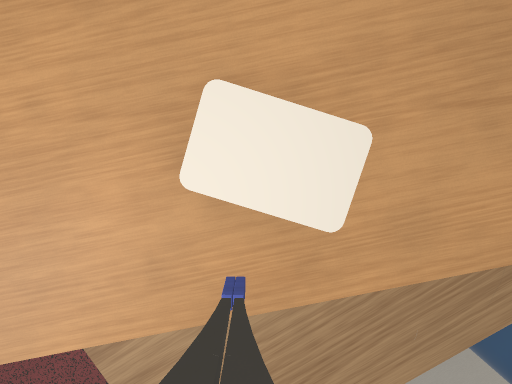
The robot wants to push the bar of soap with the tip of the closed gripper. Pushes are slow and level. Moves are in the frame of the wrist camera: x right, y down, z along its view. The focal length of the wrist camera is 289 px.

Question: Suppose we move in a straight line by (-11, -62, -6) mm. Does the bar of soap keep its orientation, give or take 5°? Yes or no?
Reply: No

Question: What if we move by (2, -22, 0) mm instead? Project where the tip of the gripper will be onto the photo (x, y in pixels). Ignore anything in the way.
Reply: (238, 242)

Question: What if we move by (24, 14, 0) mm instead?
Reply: (279, 308)

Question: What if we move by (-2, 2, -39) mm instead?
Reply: (224, 317)

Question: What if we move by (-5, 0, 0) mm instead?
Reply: (227, 283)

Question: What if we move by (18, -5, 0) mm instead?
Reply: (268, 274)
